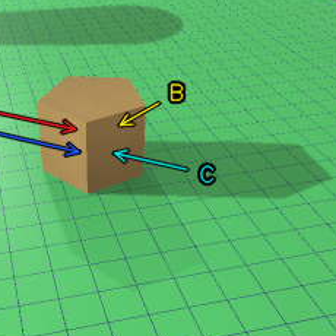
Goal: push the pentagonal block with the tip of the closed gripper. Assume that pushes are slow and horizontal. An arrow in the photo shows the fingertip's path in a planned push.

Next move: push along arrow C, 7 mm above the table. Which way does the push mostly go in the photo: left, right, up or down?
left

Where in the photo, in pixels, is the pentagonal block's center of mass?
(93, 130)

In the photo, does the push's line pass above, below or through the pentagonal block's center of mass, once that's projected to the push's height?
Through it

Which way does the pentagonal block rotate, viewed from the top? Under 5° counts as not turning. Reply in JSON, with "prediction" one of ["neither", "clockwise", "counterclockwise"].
{"prediction": "neither"}
